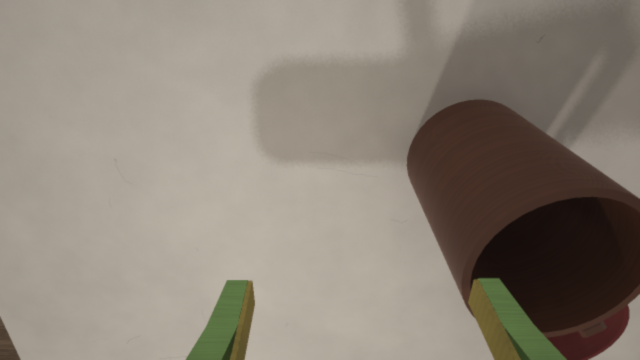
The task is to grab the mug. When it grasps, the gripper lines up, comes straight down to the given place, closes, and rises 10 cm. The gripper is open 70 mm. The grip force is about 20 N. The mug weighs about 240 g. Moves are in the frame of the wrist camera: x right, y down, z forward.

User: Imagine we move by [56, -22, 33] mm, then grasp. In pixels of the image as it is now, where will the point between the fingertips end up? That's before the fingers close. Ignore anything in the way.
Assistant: [491, 213]

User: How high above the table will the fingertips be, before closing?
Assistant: 88 mm

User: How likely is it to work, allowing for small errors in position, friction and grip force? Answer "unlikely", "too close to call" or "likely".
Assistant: likely

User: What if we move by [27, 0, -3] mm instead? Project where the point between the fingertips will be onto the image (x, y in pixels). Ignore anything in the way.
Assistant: [449, 293]

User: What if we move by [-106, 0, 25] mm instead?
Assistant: [82, 272]

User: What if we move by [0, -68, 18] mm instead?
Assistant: [356, 92]

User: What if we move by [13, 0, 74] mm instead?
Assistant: [371, 250]

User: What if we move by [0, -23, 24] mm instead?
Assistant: [355, 214]

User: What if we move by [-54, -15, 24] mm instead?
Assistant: [216, 234]

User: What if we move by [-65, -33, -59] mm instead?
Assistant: [18, 196]
